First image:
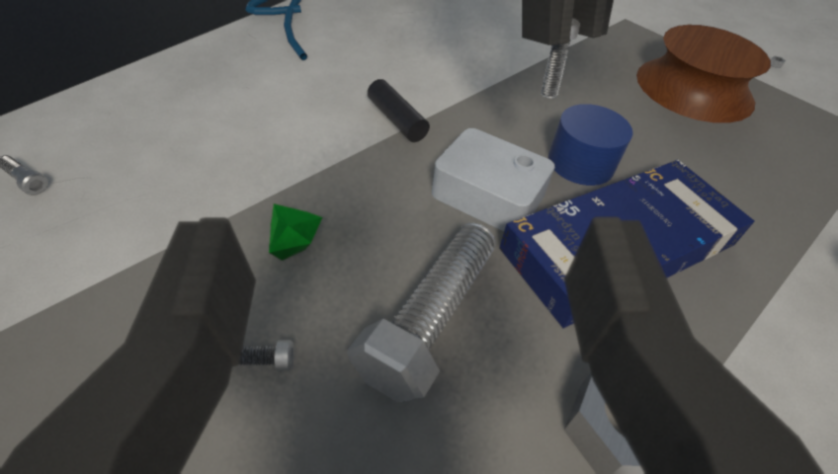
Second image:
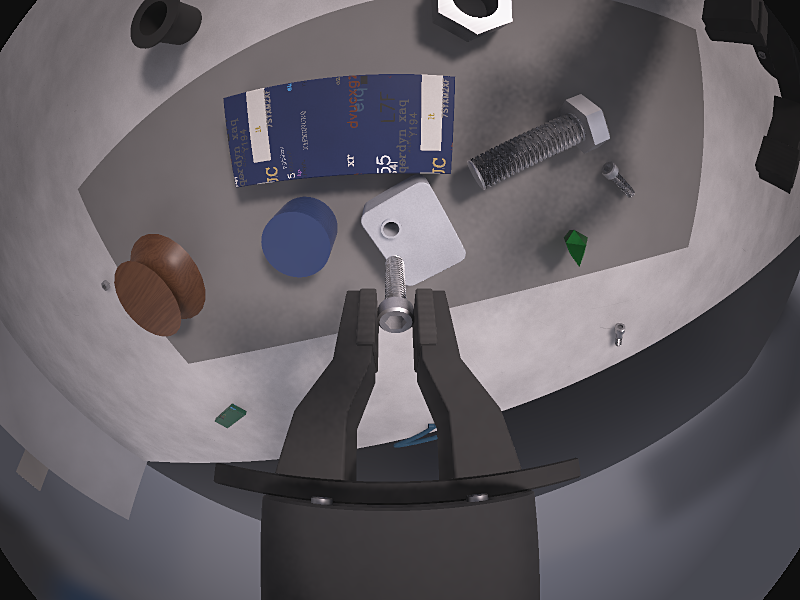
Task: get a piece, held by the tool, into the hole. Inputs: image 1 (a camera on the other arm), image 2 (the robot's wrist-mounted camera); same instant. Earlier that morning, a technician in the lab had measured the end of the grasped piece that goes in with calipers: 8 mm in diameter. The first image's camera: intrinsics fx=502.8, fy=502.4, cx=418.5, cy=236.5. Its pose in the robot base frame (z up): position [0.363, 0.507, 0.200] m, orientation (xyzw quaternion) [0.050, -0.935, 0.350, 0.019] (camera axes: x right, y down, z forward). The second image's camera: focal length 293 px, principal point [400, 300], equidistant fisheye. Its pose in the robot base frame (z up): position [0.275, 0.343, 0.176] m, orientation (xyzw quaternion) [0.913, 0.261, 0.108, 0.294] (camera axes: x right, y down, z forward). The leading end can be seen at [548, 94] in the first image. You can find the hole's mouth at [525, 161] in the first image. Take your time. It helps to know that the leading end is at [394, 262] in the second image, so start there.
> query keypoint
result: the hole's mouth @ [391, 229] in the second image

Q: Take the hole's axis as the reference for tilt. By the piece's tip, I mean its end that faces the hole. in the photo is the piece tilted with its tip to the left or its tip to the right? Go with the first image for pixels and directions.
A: right
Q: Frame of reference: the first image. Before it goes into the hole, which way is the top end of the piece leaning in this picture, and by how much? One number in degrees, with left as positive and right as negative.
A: 4°
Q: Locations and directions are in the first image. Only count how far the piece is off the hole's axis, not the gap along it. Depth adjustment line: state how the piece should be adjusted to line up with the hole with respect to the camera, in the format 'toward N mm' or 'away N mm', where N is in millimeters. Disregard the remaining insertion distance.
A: away 2.8 mm
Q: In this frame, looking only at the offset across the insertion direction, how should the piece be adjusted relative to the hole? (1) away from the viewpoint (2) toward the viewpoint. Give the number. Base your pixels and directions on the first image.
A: 1
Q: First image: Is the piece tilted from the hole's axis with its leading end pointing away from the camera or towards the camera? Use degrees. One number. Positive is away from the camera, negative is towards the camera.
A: -5
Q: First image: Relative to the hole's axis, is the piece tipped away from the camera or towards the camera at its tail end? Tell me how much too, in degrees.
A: 5° away
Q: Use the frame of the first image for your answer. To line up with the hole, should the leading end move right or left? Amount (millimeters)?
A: 1.7 mm left
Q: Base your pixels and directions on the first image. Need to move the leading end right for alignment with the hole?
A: no
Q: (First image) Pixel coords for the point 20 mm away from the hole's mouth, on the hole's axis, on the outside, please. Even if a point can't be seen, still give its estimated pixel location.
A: [534, 131]
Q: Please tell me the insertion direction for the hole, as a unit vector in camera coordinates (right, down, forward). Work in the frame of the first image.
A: [-0.07, 0.65, 0.75]
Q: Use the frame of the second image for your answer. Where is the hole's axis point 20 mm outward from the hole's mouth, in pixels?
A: [391, 244]
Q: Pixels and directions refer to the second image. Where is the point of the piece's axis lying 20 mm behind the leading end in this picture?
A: [395, 294]
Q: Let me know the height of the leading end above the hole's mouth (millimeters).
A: 44.0
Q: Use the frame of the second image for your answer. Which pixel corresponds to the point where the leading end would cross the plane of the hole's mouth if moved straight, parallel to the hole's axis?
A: [392, 223]
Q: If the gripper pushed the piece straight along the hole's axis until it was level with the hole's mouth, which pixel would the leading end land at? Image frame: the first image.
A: [527, 165]
